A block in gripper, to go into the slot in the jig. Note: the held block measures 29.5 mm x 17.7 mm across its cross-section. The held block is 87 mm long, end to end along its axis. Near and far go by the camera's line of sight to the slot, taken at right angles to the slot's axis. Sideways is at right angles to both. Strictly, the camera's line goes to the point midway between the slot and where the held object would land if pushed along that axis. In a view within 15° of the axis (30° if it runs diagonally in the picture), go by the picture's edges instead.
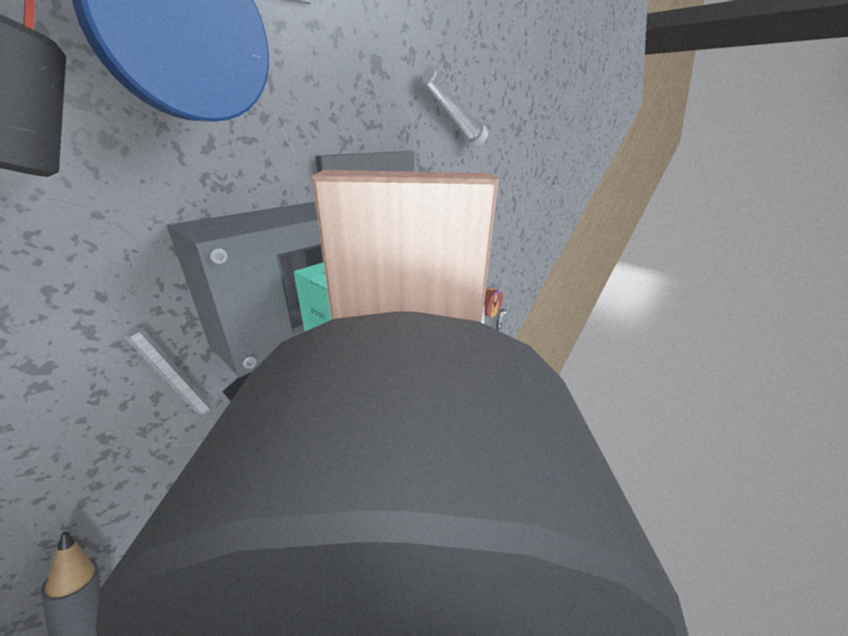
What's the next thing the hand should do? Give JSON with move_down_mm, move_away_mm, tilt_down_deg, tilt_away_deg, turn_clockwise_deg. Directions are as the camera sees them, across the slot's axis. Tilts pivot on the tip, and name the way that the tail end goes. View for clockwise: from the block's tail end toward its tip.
{"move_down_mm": -2.3, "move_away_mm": 0.3, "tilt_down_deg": 0, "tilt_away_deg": 0, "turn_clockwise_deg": 0}
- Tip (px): (317, 297)
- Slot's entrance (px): (312, 288)
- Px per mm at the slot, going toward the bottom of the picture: 2.2
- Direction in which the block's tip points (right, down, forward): [-0.74, -0.35, 0.58]
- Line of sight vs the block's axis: 37.7 degrees
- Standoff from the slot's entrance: 7.1 mm
